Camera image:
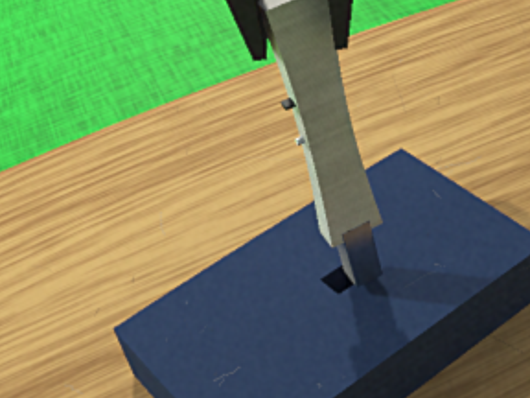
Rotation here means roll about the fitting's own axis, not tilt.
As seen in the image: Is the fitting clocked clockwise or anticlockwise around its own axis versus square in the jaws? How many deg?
23° anticlockwise

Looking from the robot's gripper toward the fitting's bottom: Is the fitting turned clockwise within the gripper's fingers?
no
